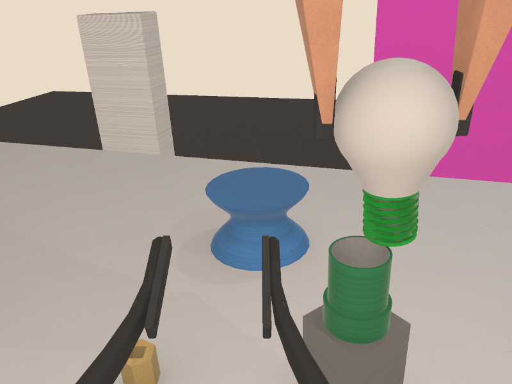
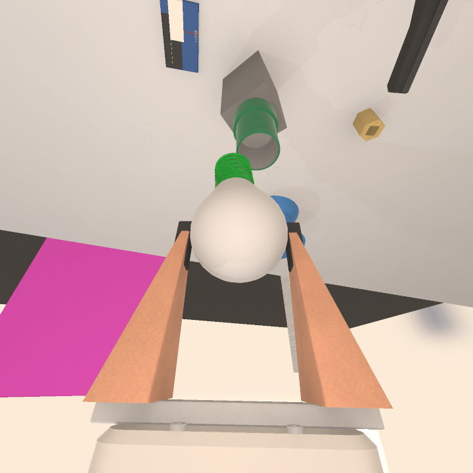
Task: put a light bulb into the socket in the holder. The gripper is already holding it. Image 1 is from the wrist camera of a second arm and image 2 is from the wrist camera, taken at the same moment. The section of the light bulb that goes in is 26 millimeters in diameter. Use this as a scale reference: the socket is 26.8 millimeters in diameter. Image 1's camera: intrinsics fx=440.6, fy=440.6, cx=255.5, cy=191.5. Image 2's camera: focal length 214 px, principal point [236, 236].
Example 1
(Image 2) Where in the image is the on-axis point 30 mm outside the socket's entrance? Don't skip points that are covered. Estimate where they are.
[261, 182]
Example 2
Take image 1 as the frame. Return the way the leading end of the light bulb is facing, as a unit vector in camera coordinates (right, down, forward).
[0.10, 0.90, 0.43]
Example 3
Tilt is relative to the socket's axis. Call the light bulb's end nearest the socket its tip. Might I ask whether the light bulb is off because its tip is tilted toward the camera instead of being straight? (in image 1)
No
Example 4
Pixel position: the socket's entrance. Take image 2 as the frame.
[258, 152]
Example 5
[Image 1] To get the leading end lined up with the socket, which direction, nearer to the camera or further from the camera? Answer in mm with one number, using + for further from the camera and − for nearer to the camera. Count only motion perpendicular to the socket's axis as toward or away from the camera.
-15.3
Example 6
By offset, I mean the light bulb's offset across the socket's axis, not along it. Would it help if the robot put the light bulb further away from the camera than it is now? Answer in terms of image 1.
No
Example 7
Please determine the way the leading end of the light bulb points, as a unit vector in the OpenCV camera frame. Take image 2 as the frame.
[-0.07, -0.81, 0.58]
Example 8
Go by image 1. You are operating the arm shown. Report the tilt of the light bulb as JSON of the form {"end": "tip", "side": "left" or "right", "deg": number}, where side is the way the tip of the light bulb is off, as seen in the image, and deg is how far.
{"end": "tip", "side": "right", "deg": 3}
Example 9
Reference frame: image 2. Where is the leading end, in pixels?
[232, 168]
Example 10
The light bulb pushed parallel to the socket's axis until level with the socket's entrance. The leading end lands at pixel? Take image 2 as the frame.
[232, 165]
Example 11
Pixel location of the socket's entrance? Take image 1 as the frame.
[360, 251]
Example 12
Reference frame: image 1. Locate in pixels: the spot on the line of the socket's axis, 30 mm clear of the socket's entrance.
[363, 193]
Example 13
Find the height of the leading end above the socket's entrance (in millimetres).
2.5
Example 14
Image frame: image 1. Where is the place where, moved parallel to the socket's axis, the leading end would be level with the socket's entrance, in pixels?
[389, 238]
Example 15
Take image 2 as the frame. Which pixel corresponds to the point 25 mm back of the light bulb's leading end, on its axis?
[235, 192]
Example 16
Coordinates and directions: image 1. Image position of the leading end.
[389, 233]
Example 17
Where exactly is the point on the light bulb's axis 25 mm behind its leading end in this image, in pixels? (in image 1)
[390, 187]
